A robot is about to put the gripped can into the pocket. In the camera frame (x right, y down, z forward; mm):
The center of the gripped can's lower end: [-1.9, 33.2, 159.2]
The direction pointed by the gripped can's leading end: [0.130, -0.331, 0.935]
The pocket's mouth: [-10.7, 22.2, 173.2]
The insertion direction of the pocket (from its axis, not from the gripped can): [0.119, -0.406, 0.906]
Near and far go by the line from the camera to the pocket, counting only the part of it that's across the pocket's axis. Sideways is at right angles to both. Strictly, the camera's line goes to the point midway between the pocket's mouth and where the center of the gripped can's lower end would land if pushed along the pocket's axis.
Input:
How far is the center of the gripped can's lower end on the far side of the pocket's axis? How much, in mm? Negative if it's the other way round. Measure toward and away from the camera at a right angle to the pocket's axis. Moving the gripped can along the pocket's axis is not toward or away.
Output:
2

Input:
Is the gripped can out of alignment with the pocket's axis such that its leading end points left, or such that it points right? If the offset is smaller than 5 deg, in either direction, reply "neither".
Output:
neither

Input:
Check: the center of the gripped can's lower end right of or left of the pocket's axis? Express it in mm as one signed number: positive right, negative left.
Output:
12

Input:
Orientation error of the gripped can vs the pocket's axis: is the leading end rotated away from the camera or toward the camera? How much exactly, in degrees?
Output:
Away, 4 deg
